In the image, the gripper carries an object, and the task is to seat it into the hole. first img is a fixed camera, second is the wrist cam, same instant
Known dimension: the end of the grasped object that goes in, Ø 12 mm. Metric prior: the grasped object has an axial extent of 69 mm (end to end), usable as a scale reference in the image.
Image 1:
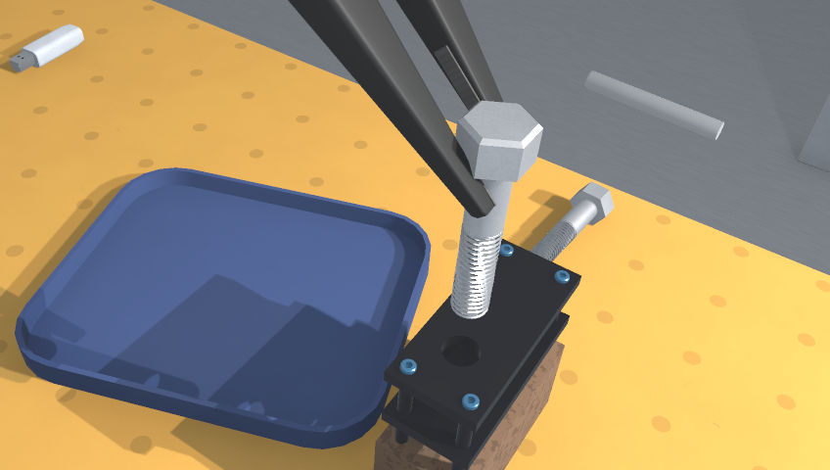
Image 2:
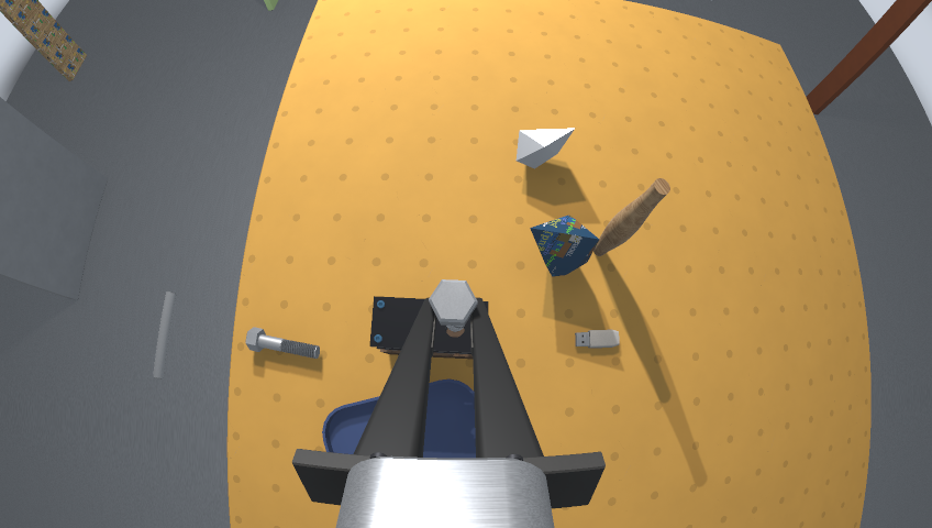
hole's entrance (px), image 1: [461, 350]
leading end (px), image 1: [469, 305]
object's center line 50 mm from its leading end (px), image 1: [490, 179]
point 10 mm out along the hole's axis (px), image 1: [464, 331]
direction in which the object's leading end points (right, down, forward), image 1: [-0.07, 0.73, 0.68]
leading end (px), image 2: [455, 322]
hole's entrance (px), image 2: [455, 327]
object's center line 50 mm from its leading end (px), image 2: [453, 307]
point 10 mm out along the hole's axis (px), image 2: [454, 325]
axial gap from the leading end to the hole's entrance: 23.2 mm
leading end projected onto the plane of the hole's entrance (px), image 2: [456, 326]
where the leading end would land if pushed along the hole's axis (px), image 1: [461, 352]

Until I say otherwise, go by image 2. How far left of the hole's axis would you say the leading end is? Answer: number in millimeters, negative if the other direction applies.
-0.7

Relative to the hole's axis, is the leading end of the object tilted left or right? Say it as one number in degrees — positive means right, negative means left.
0

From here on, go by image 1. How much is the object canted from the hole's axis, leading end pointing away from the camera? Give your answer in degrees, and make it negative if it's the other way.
0

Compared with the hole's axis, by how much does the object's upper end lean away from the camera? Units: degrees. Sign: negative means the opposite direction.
0
